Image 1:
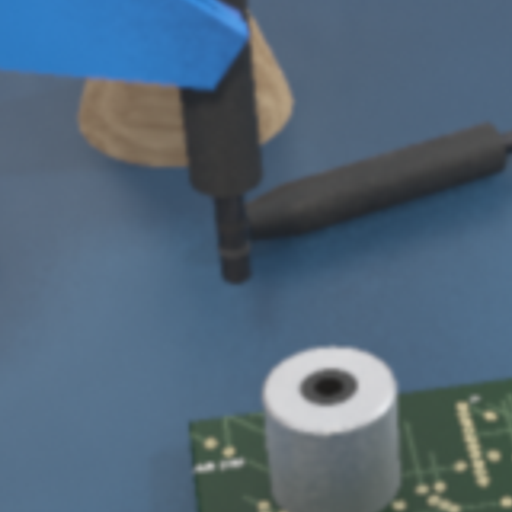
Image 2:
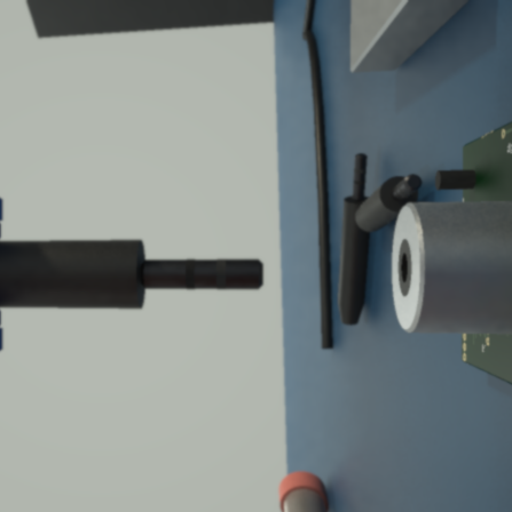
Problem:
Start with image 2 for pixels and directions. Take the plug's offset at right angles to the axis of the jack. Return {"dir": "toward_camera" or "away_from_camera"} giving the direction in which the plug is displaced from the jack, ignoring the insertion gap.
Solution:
{"dir": "toward_camera"}

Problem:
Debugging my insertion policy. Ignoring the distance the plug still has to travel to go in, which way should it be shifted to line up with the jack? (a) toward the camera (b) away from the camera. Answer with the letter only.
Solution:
b

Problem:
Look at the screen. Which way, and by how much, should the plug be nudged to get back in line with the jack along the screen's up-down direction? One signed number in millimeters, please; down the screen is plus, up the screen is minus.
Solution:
-1 mm

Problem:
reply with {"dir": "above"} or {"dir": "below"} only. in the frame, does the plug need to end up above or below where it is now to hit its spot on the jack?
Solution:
{"dir": "above"}

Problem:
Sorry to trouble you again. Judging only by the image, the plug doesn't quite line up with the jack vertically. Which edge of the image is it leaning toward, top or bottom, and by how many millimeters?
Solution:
Bottom, 1 mm
